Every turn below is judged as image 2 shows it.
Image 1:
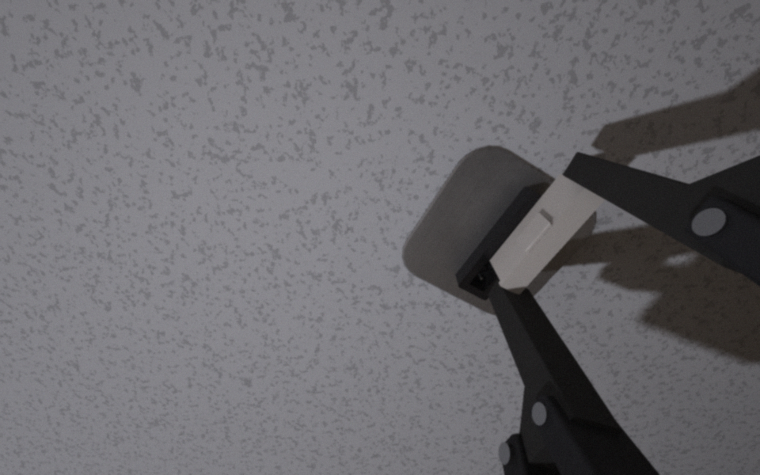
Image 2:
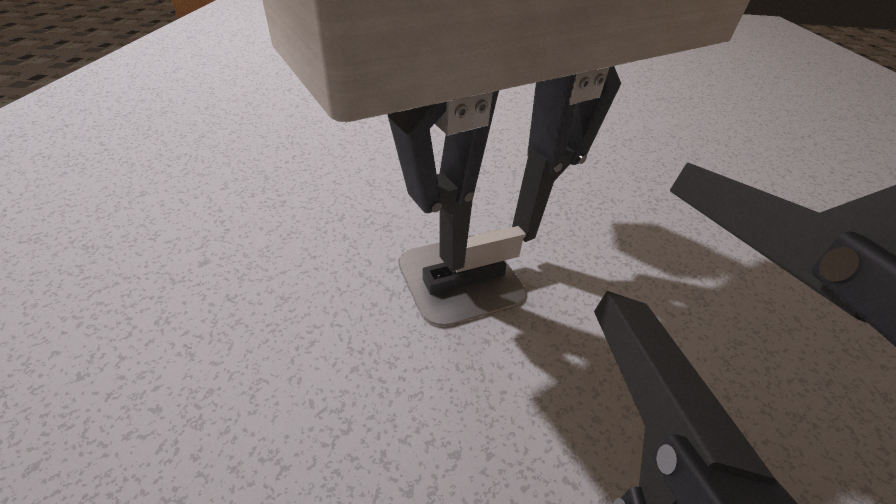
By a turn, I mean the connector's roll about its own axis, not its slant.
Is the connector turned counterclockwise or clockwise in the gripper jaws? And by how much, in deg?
9 degrees clockwise
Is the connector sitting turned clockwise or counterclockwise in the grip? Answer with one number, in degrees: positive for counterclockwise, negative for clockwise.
-9
